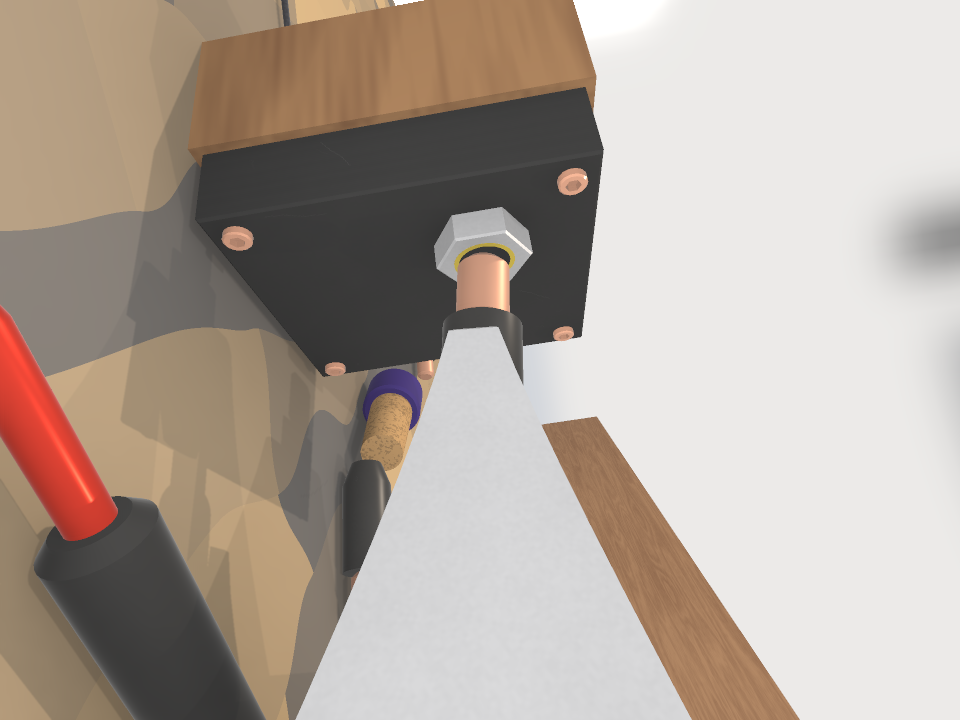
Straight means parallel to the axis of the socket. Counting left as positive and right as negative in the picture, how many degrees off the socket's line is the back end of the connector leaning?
8°
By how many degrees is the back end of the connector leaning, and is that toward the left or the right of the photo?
8°, toward the left.
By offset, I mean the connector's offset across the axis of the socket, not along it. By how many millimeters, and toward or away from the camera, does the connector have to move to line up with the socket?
3 mm away from the camera.
